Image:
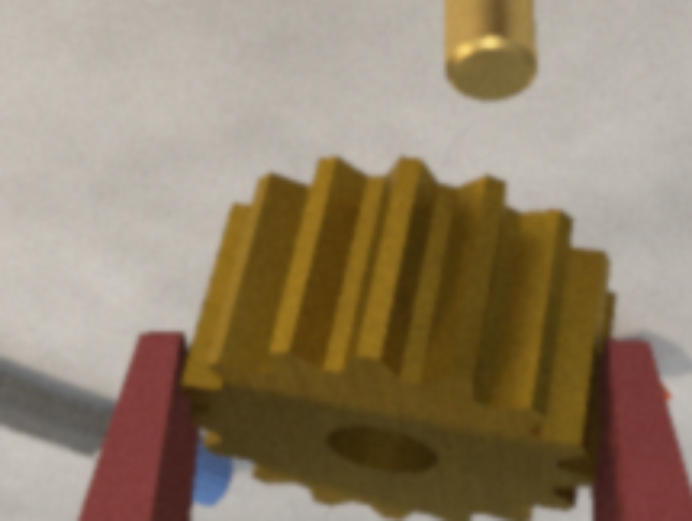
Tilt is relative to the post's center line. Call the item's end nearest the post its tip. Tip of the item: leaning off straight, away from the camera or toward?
Toward
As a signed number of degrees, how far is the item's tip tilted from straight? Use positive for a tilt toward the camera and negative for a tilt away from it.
+4°
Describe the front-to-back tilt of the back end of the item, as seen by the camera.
Leaning away from the camera
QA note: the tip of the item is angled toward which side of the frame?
Right
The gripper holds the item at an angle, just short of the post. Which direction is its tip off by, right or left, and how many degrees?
Right, 10 degrees
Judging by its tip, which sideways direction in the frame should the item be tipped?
Left
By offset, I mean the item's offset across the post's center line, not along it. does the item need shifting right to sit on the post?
yes
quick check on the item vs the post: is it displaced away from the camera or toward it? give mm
away from the camera, 2.1 mm
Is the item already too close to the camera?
No
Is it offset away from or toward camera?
Away
